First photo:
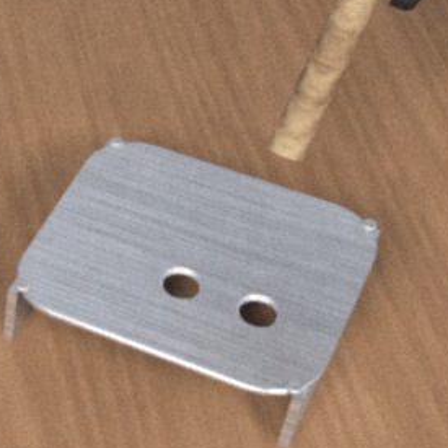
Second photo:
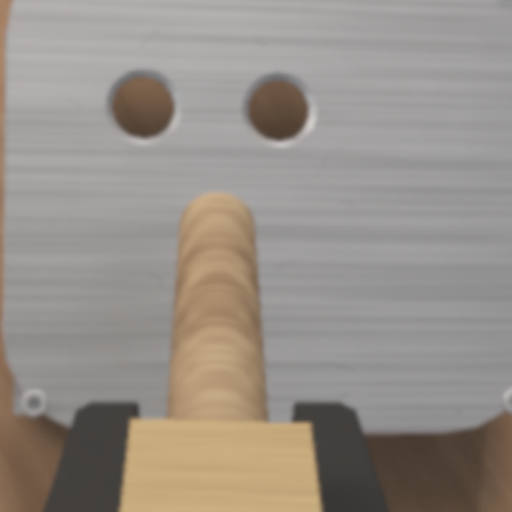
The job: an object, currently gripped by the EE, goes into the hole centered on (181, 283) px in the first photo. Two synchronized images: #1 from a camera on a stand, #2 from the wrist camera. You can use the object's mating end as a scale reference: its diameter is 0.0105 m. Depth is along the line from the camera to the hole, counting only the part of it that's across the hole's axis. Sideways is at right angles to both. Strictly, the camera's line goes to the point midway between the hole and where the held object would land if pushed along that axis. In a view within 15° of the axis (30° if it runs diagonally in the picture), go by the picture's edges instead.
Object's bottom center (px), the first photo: [284, 153]
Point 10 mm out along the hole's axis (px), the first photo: [186, 259]
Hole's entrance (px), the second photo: [279, 109]
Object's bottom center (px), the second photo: [217, 227]
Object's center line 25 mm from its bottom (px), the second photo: [217, 311]
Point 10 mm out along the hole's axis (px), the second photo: [289, 98]
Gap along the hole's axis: 39.2 mm
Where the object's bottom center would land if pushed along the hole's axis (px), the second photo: [189, 248]
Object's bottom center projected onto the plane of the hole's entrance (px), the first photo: [258, 250]
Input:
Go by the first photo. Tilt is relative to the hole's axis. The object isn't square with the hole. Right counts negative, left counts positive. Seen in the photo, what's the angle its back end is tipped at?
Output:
-11°
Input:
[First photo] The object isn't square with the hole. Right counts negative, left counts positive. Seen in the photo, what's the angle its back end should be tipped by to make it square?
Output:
11°
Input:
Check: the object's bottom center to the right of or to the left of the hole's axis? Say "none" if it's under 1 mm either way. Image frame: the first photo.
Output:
Right
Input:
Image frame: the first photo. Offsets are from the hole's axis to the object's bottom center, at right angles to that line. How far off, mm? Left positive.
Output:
-19.5 mm
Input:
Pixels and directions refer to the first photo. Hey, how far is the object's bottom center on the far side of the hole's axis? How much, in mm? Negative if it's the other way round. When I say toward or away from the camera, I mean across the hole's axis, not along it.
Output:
+21.1
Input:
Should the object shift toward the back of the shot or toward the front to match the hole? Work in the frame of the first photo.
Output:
Toward the front
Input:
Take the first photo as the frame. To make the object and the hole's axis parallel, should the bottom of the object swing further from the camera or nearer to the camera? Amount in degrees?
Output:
Further, 28°
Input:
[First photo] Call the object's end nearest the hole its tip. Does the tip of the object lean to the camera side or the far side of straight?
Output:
It leans to the camera side, by 28°.
